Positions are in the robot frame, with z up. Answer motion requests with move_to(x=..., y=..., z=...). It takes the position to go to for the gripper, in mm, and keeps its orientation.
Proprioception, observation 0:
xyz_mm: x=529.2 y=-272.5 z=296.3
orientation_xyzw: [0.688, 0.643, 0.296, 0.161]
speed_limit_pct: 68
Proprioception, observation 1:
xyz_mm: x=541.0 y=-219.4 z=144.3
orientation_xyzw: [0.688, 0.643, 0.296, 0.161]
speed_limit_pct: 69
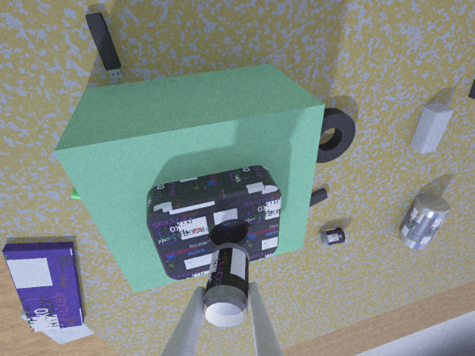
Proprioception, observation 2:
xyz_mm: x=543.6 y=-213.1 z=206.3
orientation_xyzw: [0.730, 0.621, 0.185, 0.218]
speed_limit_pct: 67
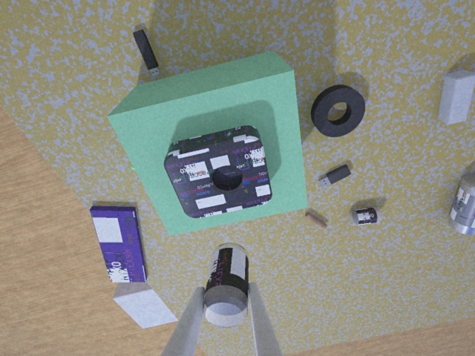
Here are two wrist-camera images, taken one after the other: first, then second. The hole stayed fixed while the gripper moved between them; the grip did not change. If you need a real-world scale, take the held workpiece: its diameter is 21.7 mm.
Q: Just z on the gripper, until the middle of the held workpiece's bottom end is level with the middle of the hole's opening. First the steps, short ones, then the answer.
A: Now at x=543.6 y=-213.1 z=206.3
Move by x=0.0 y=0.0 z=-72.2
x: 543.6 + 0.0 = 543.6
y: -213.1 + 0.0 = -213.1
z: 206.3 - 72.2 = 134.1
So: move_to(x=543.6, y=-213.1, z=134.1)
